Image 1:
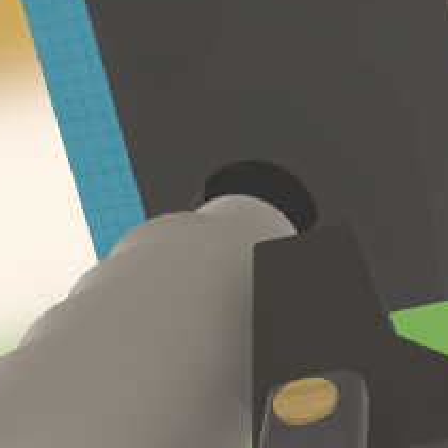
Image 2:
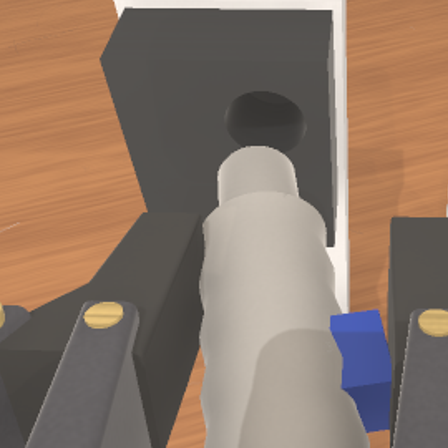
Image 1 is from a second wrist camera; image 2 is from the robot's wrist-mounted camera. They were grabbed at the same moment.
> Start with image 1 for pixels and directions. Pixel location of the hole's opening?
[253, 224]
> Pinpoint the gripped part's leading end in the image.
[242, 253]
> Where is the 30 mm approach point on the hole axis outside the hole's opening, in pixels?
[231, 290]
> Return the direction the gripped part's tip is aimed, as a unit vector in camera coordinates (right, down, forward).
[0.28, -0.37, 0.89]
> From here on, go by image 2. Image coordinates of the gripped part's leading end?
[256, 175]
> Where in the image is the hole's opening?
[265, 124]
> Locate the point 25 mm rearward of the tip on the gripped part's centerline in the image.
[266, 268]
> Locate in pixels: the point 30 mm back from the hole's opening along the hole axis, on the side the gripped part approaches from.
[245, 230]
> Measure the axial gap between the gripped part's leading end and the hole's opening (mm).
15.3
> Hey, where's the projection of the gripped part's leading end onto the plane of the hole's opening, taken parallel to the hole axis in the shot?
[265, 124]
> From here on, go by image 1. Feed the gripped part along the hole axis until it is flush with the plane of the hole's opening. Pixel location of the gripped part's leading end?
[252, 223]
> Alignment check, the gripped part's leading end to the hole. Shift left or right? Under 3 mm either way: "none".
none
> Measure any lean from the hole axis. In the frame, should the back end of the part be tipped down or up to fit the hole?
up
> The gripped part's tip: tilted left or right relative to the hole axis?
Right
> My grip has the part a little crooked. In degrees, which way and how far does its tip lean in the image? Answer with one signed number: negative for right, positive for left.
-10°
